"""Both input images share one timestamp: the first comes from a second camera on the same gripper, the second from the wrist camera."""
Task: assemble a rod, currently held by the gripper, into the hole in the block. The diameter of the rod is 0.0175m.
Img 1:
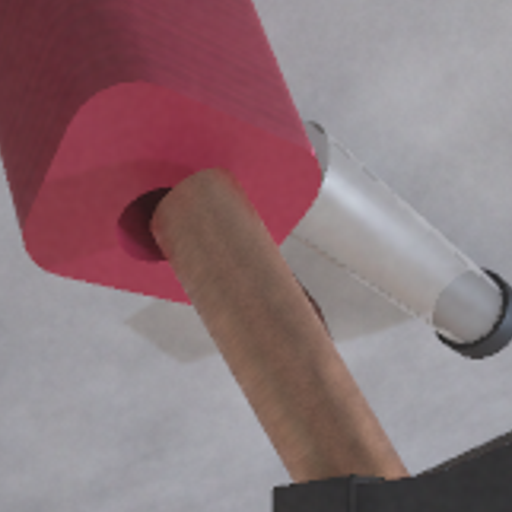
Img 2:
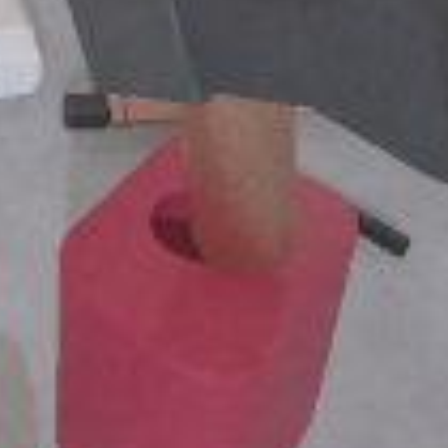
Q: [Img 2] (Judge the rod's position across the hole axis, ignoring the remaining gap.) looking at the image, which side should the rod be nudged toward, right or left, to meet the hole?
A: left

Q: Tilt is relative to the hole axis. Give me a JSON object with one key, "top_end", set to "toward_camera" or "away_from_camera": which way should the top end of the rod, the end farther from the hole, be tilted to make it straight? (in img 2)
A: {"top_end": "away_from_camera"}

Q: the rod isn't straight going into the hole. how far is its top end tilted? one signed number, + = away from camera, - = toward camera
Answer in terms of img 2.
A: -14.2°

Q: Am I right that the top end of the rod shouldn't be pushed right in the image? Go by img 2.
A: No

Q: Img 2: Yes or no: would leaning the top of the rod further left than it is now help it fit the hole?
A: no

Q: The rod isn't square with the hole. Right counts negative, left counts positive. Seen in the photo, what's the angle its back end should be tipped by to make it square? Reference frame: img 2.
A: -6.9°

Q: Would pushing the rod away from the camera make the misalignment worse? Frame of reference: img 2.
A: No

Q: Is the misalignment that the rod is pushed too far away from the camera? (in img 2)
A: No

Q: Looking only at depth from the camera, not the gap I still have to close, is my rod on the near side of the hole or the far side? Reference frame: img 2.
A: It's on the near side.
